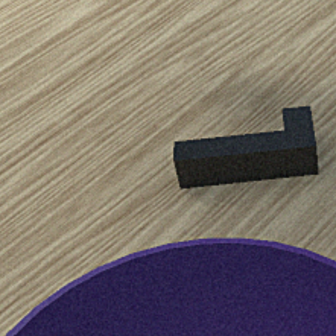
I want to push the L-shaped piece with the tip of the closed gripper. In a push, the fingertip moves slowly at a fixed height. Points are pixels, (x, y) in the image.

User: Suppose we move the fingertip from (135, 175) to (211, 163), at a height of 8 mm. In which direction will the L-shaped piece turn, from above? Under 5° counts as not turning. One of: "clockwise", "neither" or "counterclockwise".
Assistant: neither
